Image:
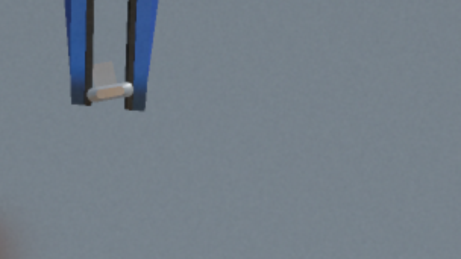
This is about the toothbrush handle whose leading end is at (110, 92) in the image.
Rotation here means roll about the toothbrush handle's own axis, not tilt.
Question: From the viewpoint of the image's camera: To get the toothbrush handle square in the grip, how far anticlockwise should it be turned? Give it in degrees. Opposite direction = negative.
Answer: -15
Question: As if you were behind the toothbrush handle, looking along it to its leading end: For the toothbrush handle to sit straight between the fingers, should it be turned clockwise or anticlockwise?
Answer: anticlockwise
